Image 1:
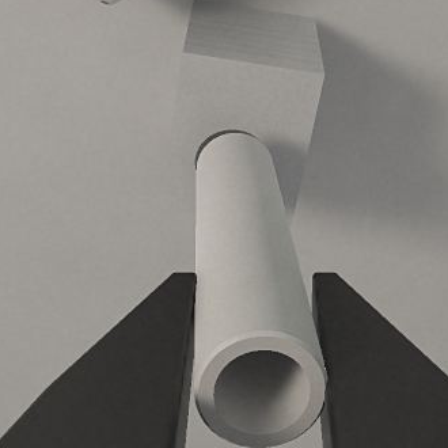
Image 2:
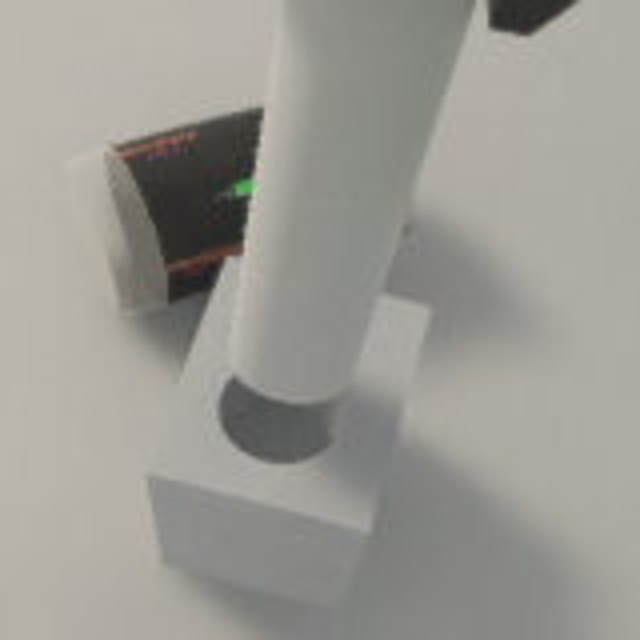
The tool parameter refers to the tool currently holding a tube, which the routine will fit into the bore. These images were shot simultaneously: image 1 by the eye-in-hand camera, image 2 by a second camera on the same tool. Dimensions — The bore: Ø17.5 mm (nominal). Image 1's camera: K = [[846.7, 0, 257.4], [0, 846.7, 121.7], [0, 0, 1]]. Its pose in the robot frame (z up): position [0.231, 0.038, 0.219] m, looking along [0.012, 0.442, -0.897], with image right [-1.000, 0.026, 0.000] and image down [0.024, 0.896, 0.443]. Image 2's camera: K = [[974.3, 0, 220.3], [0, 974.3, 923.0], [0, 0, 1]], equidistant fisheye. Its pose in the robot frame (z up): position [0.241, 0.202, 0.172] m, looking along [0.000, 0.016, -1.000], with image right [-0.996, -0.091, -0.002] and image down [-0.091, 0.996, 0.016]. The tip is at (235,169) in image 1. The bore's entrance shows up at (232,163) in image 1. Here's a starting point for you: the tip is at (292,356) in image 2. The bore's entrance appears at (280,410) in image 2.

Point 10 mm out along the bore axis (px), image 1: (231,185)
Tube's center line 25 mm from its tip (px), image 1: (240,213)
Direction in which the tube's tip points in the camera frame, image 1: [-0.07, -0.28, 0.96]
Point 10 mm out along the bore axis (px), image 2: (284,374)
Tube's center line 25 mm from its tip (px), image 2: (324,220)
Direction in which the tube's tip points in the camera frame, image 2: [-0.08, 0.15, 0.99]
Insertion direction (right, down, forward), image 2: [0.00, -0.02, 1.00]
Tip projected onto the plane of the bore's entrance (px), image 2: (288,390)
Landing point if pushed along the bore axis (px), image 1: (236,149)

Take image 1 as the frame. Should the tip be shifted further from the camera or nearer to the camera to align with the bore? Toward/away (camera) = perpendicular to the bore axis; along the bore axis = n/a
Further

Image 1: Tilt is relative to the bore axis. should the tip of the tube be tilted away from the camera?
no

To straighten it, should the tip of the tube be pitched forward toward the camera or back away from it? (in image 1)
The tip should be pitched forward toward the camera.

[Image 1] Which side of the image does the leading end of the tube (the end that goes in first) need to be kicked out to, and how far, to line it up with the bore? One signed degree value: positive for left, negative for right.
-3°
